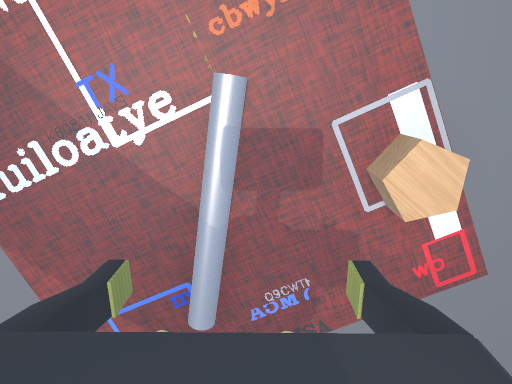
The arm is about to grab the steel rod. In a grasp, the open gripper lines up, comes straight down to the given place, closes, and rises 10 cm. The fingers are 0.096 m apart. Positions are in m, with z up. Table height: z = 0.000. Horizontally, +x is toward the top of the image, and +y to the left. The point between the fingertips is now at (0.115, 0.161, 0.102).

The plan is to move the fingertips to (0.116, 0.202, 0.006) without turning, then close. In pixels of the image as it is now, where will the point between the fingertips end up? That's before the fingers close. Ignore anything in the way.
(191, 203)

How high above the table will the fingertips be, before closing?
0.006 m

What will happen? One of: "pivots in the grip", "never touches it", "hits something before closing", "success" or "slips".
success

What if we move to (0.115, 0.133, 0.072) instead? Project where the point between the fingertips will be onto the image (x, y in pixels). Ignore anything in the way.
(295, 246)

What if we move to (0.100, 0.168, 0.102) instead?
(225, 304)

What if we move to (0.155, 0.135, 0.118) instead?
(307, 202)
